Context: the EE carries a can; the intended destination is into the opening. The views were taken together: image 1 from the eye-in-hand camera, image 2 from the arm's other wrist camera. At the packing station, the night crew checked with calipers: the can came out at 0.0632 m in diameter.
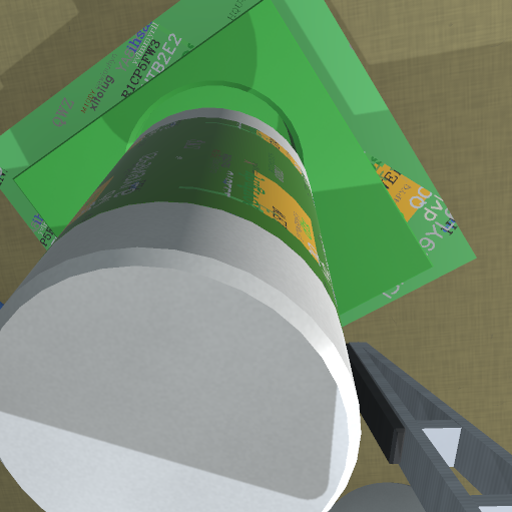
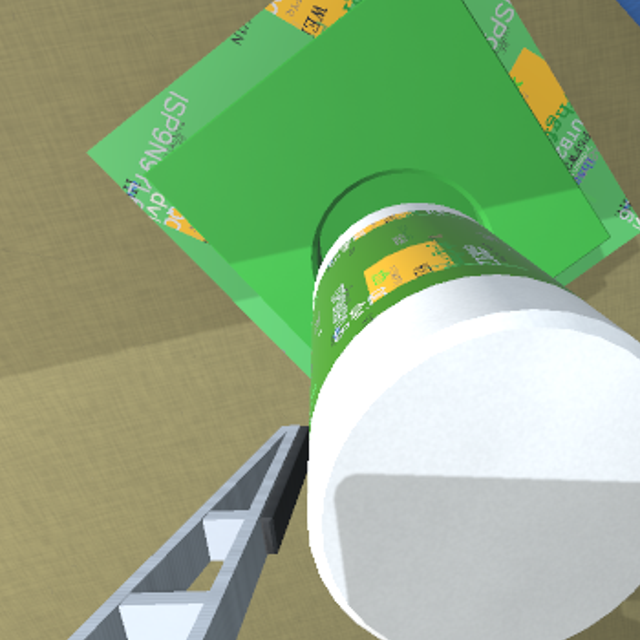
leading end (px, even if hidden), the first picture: [209, 203]
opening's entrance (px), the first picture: [212, 172]
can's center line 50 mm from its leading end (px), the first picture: [192, 273]
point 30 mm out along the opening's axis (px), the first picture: [210, 191]
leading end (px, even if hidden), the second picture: [415, 301]
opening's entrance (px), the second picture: [405, 260]
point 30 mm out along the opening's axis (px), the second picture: [412, 289]
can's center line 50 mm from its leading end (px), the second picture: [446, 364]
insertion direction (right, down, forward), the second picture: [-0.16, -0.36, 0.92]
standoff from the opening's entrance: 42.5 mm
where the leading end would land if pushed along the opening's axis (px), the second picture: [405, 259]
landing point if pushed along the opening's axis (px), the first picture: [211, 173]
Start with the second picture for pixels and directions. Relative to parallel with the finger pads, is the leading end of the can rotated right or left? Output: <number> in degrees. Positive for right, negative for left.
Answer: -12
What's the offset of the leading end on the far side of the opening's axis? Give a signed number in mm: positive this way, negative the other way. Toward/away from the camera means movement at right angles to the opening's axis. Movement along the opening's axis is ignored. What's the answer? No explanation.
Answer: -0.6
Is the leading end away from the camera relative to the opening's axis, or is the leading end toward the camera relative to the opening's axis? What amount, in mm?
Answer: toward, 0.6 mm
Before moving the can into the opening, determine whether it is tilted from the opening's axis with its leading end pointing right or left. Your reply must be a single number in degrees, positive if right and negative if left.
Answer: -4
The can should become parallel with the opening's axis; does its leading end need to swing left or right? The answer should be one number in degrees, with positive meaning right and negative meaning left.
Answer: 4
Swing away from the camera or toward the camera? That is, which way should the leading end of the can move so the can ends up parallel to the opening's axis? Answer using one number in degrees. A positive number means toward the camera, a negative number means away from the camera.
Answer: 4
